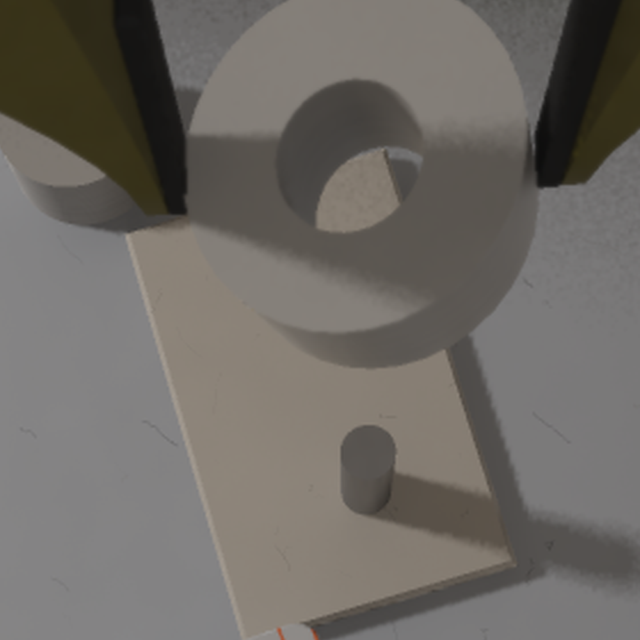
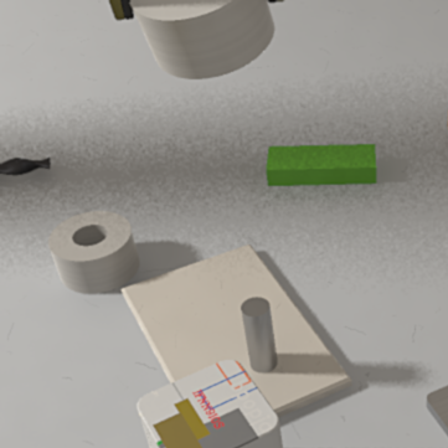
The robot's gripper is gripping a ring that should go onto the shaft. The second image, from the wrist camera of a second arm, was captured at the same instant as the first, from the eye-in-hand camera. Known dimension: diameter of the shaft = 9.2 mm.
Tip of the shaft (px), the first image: (368, 452)
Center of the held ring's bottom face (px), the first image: (380, 214)
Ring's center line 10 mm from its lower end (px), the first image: (361, 180)
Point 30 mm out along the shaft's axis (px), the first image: (370, 395)
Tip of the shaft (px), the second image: (255, 306)
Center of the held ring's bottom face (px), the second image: (215, 40)
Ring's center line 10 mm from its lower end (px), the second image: (201, 4)
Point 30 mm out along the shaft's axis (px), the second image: (243, 231)
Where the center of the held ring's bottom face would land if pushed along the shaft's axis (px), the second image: (256, 309)
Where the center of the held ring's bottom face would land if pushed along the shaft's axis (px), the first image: (368, 458)
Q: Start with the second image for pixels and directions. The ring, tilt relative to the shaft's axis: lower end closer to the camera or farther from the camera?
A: Farther
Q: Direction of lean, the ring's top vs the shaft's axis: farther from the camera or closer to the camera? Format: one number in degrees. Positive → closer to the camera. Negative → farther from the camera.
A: 8
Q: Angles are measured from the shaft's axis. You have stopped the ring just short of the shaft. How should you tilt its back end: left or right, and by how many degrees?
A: Right, 11°
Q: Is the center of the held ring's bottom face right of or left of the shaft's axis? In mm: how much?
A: 0 mm
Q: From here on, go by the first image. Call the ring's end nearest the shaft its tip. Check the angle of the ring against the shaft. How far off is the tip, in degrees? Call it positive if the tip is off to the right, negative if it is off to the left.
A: +11°
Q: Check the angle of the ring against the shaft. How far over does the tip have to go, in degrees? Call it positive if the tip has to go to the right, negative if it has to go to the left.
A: -11°
